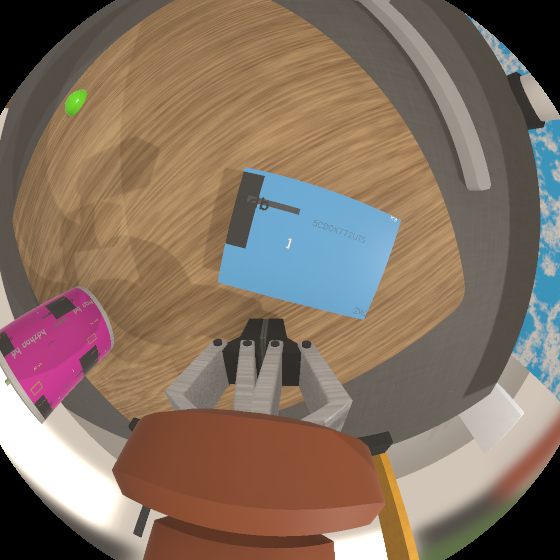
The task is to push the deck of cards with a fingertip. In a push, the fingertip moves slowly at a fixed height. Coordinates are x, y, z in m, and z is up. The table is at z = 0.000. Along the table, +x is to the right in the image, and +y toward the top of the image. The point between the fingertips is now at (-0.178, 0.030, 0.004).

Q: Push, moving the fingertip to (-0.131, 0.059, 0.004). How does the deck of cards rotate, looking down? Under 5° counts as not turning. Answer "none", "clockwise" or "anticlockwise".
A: anticlockwise

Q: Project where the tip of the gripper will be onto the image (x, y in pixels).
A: (342, 292)

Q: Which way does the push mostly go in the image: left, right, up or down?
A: right

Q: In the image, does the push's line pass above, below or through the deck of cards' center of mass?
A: Below it

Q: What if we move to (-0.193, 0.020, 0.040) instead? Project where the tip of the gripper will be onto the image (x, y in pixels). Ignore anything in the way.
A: (234, 384)

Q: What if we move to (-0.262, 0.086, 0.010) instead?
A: (134, 252)

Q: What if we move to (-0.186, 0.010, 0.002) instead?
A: (256, 355)

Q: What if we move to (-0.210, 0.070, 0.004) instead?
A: (210, 273)

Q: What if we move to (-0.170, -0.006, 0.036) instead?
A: (277, 408)
